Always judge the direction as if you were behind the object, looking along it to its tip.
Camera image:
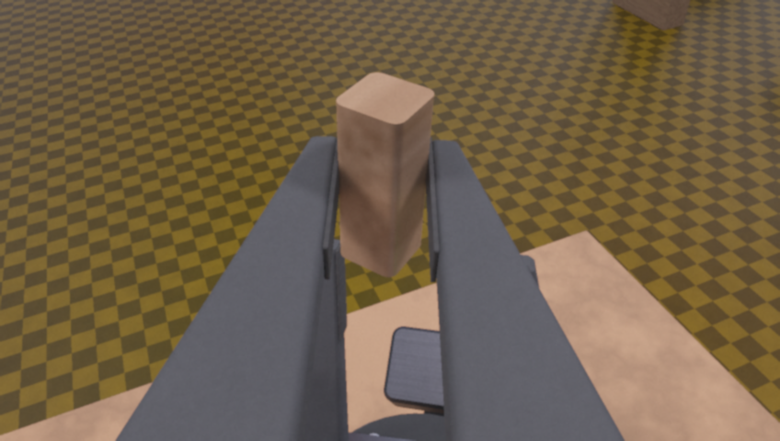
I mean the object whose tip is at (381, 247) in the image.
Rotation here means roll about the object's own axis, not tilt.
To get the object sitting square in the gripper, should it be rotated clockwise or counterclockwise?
Counterclockwise

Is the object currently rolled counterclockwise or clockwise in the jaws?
Clockwise
